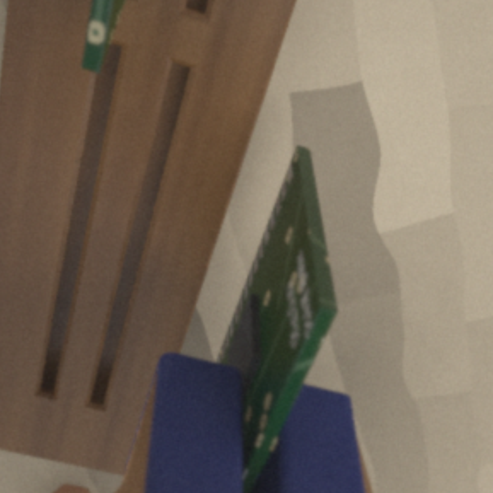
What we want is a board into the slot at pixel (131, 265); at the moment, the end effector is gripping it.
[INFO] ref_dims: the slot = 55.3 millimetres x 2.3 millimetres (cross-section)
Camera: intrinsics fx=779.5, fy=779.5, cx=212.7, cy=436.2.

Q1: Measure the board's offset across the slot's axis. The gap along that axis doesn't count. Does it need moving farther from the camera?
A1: No.

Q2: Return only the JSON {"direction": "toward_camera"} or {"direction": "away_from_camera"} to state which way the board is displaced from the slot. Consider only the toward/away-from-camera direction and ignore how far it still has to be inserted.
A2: {"direction": "away_from_camera"}

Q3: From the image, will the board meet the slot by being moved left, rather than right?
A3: Yes
